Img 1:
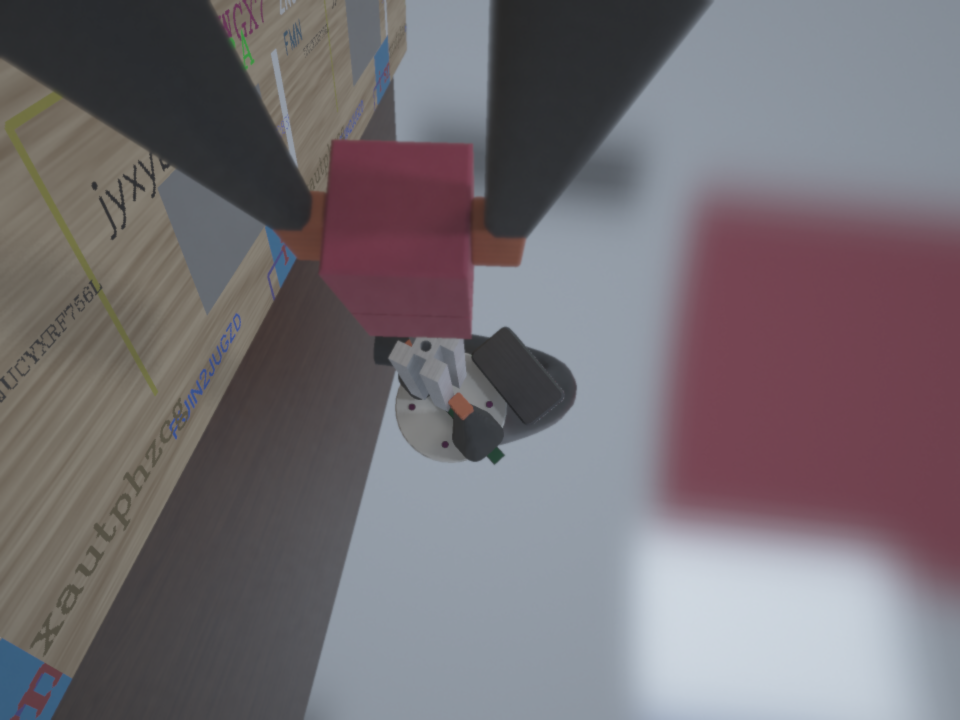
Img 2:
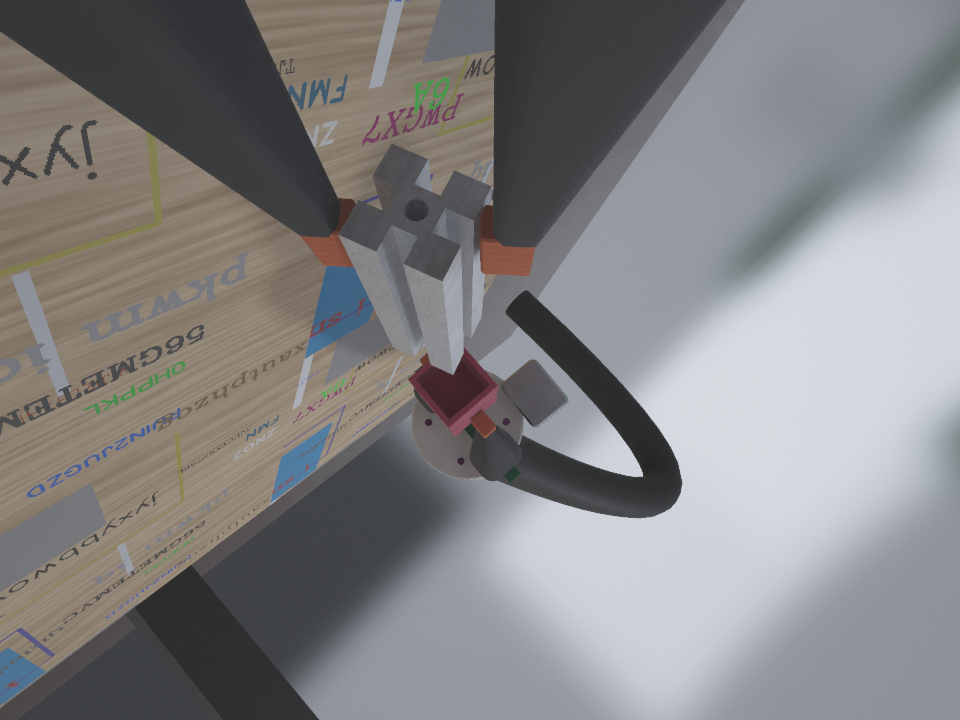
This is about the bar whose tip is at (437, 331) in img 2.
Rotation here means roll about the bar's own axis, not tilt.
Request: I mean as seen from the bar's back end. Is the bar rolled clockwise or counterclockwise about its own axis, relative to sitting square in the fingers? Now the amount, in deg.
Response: 22° clockwise

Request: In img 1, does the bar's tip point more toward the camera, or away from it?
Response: Toward

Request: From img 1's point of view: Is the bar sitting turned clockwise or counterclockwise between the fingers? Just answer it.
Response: Counterclockwise

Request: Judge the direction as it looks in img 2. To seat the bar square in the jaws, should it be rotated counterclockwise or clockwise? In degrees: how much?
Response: 22° counterclockwise
